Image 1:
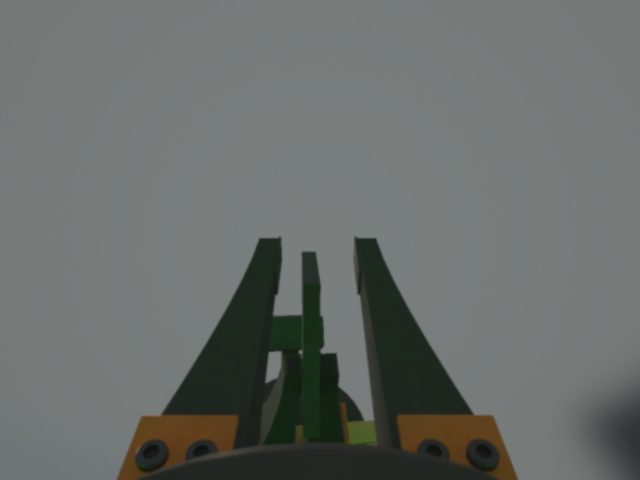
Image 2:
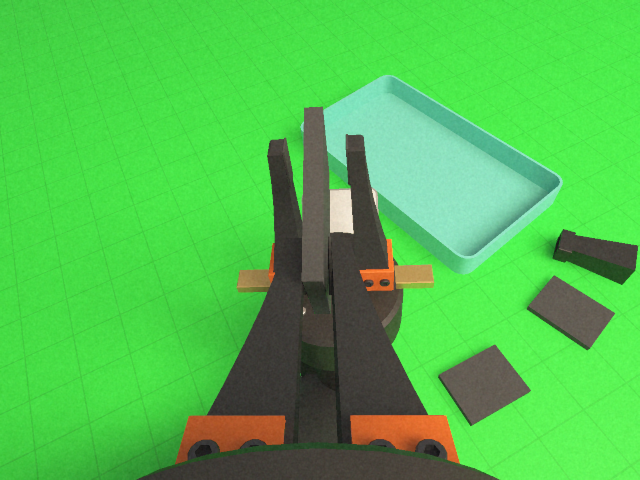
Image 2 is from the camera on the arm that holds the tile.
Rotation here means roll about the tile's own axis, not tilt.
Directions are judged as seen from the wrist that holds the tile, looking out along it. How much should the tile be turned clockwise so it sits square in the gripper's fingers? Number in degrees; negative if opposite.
4
